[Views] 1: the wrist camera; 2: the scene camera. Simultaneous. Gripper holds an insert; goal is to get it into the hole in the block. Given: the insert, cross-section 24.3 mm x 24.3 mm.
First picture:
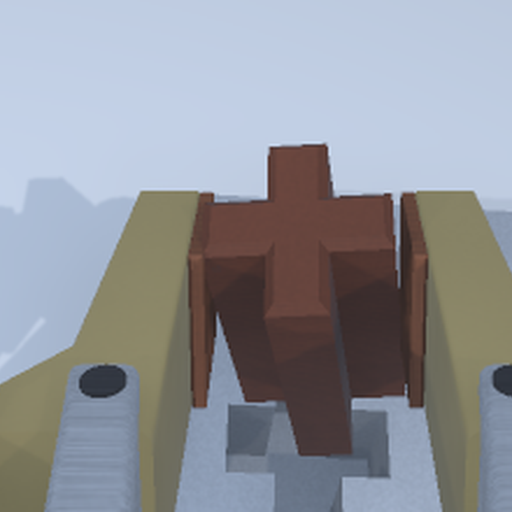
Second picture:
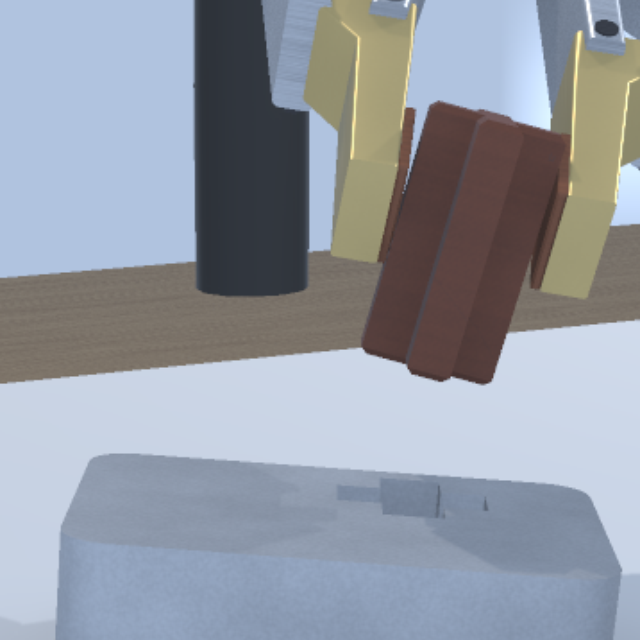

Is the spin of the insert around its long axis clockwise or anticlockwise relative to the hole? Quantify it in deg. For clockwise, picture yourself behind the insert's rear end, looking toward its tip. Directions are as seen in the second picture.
0 deg

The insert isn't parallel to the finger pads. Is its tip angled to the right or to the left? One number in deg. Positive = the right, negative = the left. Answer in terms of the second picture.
-5

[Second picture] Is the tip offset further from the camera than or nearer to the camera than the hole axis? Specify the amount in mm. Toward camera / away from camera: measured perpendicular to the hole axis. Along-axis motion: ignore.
0.2 mm nearer

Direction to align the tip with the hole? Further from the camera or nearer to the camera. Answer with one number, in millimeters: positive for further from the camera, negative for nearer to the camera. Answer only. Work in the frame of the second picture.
0.2

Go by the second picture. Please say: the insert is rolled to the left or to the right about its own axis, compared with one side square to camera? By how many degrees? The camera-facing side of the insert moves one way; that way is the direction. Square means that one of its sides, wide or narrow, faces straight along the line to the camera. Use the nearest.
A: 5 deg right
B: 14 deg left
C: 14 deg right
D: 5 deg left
A
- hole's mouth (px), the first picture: (308, 440)
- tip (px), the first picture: (325, 377)
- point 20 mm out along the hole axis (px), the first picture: (321, 391)
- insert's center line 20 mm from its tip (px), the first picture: (314, 316)
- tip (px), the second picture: (423, 366)
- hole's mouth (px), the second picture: (411, 497)
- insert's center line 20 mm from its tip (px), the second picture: (456, 259)
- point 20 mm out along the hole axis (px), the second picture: (421, 391)
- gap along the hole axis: 24.6 mm
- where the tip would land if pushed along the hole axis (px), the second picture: (411, 497)
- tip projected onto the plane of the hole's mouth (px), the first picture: (308, 439)
